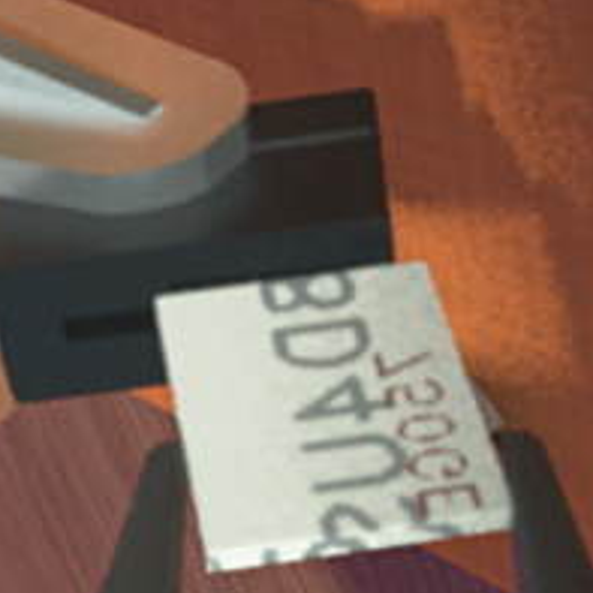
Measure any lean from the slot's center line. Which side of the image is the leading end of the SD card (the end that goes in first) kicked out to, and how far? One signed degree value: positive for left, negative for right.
8°
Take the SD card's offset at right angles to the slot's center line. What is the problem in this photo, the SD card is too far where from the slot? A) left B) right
B
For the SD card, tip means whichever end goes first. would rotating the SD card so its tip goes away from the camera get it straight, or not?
yes
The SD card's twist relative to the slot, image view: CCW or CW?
CW
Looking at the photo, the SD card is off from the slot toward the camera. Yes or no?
Yes
